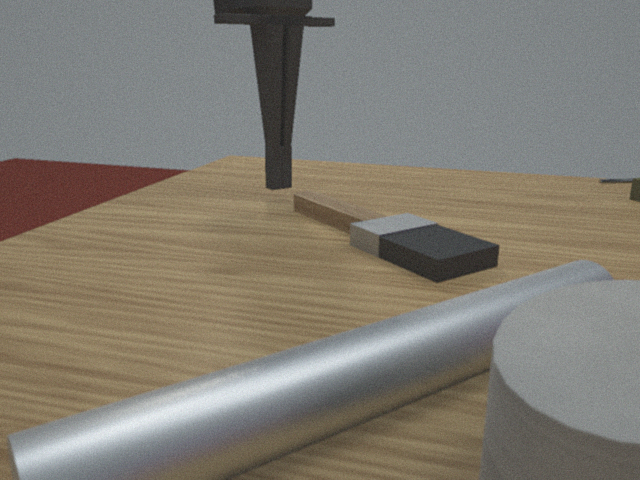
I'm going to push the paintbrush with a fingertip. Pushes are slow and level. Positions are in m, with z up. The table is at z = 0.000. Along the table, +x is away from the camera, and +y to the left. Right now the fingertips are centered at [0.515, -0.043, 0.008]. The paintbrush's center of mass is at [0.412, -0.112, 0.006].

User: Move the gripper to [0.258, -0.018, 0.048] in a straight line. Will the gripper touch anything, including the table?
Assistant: No.
